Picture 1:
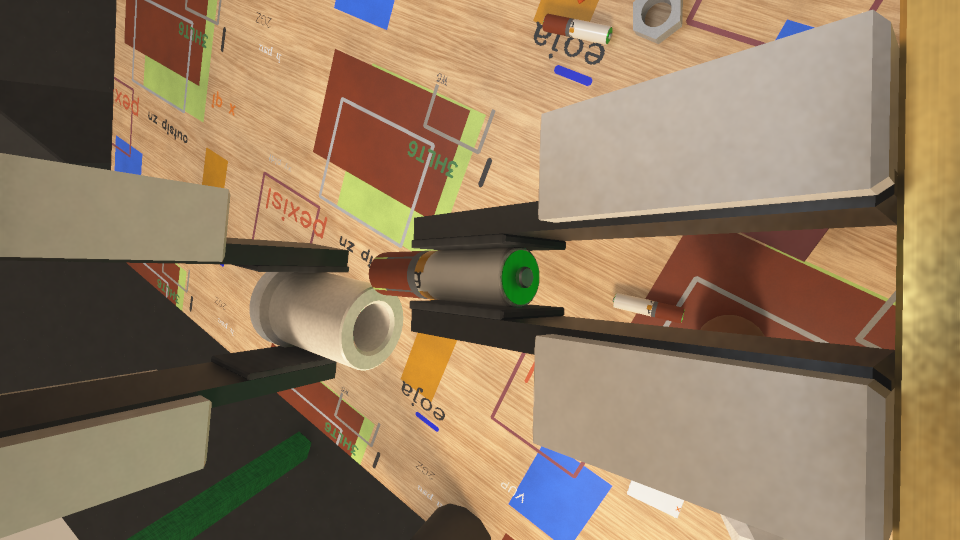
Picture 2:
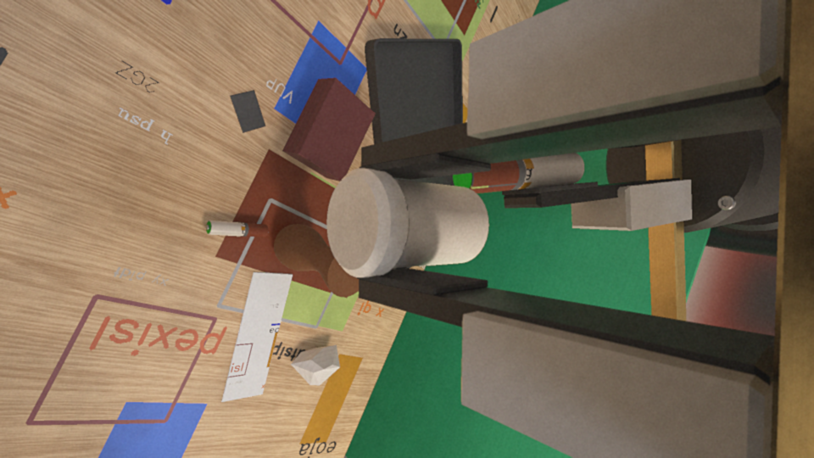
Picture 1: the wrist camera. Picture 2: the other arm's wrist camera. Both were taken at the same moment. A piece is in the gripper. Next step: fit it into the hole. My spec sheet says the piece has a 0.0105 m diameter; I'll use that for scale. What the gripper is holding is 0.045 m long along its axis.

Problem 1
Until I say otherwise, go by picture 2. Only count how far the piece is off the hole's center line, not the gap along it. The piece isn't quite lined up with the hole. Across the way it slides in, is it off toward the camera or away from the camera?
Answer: away

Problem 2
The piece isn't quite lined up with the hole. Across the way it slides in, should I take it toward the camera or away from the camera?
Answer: toward

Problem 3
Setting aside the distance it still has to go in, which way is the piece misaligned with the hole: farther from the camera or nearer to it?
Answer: Farther

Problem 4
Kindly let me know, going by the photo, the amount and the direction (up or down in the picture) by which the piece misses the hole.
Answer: Up, 14 mm

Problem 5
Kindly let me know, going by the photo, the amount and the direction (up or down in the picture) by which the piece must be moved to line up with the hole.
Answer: Down, 14 mm

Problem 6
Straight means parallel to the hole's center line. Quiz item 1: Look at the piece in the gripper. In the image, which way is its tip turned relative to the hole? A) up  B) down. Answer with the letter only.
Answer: B

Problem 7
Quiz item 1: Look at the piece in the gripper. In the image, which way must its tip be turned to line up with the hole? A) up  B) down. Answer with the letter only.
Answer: A

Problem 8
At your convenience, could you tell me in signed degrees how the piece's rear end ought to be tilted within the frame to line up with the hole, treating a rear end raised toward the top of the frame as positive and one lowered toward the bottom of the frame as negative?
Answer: -9°

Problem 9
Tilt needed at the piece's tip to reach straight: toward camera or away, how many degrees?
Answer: Toward, 14°

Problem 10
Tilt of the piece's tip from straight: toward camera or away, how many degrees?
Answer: Away, 14°
